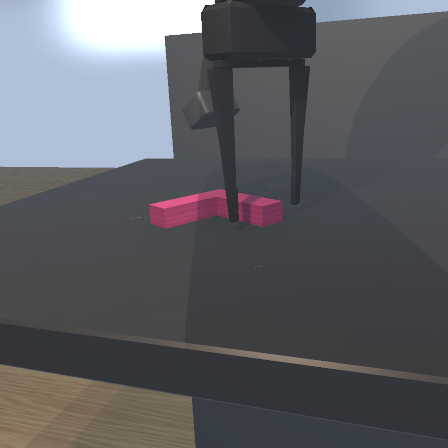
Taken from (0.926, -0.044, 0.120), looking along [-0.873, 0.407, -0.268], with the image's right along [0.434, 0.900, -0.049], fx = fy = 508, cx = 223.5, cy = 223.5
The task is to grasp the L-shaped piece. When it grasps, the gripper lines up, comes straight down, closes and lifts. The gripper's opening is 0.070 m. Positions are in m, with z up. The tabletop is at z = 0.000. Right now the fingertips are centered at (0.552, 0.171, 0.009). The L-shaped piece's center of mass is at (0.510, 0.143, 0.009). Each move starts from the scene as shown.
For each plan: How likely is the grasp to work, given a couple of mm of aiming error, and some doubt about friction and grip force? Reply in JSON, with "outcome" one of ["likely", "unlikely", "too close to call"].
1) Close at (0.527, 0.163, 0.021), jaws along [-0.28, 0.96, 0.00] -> {"outcome": "unlikely"}
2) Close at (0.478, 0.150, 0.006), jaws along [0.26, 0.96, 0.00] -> {"outcome": "unlikely"}
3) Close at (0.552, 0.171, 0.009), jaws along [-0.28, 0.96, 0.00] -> {"outcome": "likely"}
